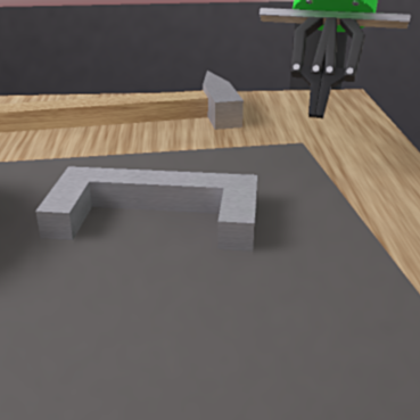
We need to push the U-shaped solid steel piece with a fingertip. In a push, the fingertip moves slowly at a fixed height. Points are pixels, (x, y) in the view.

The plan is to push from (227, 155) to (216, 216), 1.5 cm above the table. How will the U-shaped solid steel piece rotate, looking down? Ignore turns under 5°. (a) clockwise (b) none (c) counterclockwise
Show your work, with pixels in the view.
In the view, it goes mostly down.
The center of mass is at (155, 199). Projected to the push's height, it's at (155, 193).
The push's line passes right of the center of mass.
Pushing down, right of the center of mass, turns it clockwise.
Answer: a
